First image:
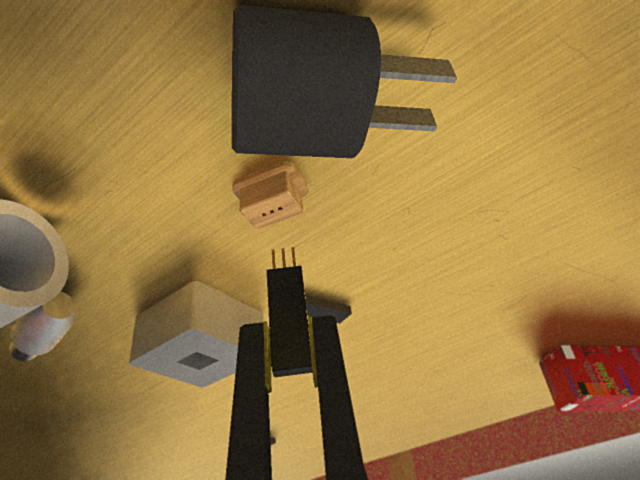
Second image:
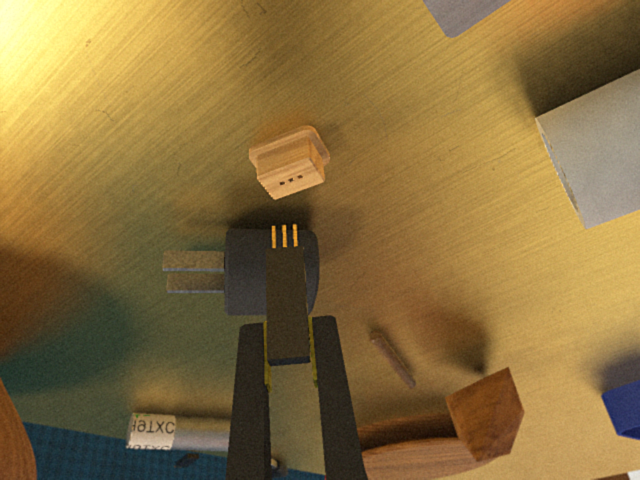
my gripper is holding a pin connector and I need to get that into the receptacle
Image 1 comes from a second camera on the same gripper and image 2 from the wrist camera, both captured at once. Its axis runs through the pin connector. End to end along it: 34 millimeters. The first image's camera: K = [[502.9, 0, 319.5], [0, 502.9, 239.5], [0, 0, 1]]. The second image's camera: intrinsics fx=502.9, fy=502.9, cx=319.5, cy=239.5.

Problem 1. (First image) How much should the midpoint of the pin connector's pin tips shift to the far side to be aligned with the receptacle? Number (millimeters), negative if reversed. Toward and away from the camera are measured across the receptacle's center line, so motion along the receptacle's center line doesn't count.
1.1
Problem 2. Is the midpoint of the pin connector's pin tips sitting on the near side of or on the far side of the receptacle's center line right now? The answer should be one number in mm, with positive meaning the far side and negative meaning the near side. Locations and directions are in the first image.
-1.1
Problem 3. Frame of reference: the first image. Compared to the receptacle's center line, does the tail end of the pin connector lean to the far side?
no
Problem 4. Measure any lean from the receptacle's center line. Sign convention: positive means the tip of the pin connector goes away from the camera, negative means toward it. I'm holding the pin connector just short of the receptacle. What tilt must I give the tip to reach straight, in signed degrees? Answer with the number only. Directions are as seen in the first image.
-3
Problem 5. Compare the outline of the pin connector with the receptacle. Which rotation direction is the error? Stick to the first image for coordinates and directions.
Clockwise
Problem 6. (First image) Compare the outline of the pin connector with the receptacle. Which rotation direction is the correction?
Counterclockwise
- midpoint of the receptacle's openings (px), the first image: [271, 211]
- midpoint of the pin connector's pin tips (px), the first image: [282, 249]
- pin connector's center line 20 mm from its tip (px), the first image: [288, 315]
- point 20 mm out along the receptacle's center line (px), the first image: [274, 272]
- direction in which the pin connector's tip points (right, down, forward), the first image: [-0.11, -0.75, 0.65]
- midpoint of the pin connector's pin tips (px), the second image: [284, 226]
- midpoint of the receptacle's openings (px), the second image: [291, 180]
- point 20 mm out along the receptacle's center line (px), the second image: [295, 243]
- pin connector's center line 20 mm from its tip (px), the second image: [286, 300]
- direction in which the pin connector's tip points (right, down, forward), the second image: [-0.07, -0.83, 0.55]
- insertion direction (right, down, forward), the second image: [-0.08, -0.80, 0.59]
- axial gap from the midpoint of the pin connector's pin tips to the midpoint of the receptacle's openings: 13.9 mm
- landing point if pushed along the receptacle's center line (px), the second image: [281, 183]
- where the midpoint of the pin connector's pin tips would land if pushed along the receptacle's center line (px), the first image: [280, 208]
